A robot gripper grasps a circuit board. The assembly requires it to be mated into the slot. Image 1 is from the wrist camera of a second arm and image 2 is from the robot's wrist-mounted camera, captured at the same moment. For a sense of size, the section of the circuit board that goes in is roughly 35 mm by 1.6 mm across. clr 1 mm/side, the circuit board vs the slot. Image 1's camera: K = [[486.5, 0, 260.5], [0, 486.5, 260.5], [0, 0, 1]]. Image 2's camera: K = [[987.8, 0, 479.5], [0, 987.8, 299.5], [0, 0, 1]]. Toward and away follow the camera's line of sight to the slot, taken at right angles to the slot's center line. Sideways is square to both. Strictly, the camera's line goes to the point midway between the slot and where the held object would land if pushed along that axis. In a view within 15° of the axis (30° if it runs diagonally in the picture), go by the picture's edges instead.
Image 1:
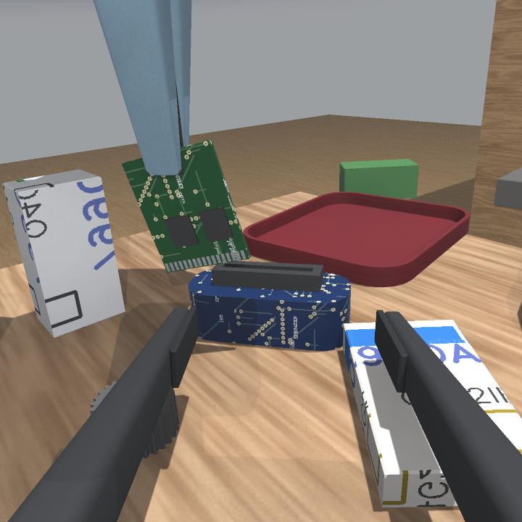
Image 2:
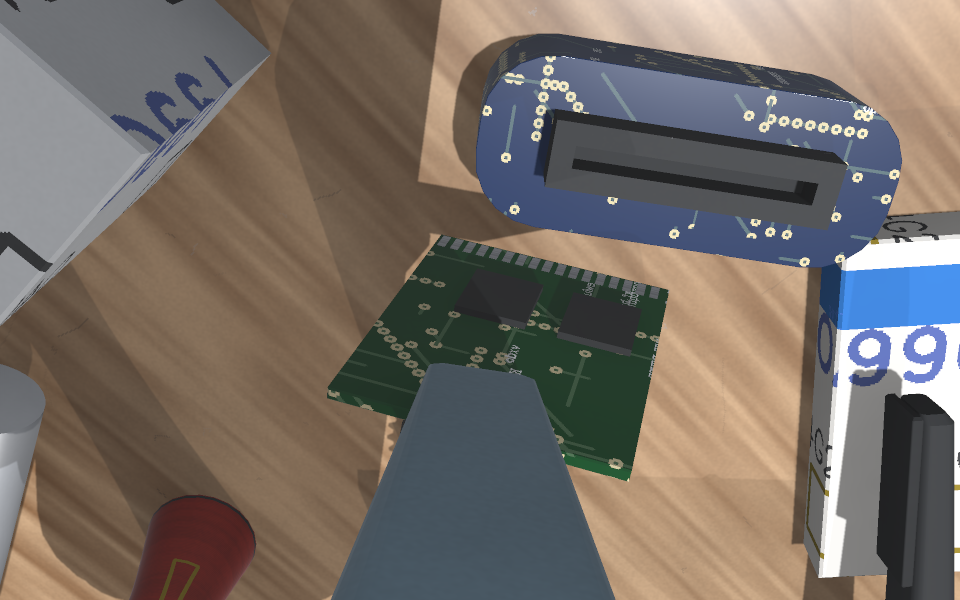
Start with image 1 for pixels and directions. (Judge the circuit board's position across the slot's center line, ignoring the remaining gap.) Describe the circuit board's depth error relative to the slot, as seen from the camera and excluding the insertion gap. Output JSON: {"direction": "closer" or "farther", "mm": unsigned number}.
{"direction": "closer", "mm": 8.3}
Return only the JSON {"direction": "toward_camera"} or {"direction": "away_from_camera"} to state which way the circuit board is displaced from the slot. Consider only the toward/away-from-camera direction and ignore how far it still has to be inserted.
{"direction": "toward_camera"}
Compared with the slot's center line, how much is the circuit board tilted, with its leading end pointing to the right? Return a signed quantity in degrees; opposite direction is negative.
14
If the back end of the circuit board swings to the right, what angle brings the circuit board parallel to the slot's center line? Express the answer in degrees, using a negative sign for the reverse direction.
14
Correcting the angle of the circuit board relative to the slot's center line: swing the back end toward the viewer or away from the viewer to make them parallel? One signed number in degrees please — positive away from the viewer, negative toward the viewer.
1
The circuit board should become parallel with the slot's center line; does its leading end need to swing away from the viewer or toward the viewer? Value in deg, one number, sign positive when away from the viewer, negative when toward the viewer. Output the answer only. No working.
-1
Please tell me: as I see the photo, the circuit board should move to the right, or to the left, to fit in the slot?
To the right
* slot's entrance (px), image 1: (267, 267)
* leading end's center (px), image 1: (208, 265)
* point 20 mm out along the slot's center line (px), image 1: (264, 220)
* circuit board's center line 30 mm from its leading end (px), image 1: (180, 192)
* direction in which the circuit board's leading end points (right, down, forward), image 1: [0.29, 0.87, 0.40]
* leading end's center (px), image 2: (552, 265)
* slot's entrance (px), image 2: (695, 176)
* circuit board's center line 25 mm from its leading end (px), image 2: (515, 346)
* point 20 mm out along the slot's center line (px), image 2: (721, 220)
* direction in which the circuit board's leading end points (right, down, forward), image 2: [0.26, -0.44, 0.86]
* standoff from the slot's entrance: 6.4 mm
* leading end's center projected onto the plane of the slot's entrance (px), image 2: (550, 250)
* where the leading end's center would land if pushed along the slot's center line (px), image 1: (209, 280)
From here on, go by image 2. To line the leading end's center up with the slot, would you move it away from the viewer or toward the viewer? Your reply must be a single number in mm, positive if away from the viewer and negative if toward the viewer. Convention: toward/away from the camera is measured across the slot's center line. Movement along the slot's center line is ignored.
-4.0
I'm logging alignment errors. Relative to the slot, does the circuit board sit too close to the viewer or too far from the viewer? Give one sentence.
It sits too far from the viewer.
